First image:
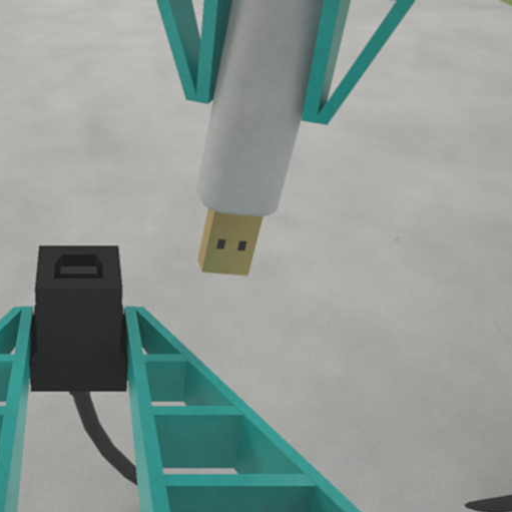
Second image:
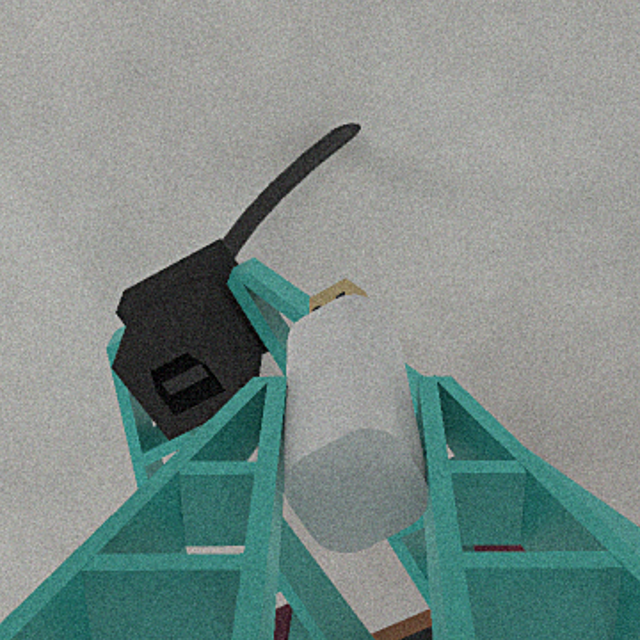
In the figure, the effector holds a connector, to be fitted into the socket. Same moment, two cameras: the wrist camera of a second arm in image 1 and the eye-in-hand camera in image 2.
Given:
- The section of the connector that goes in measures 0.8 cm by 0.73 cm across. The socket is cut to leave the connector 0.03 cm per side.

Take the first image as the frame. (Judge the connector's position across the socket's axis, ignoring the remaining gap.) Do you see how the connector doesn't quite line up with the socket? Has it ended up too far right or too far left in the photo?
It's ended up too far right.
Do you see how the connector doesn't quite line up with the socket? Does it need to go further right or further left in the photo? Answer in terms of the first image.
It needs to go further left.
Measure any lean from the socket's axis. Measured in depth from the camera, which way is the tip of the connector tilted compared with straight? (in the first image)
Toward the camera
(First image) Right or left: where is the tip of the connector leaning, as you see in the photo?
left
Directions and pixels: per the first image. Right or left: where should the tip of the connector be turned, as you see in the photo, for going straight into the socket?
right
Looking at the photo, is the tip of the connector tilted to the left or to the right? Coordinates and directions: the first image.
To the left.
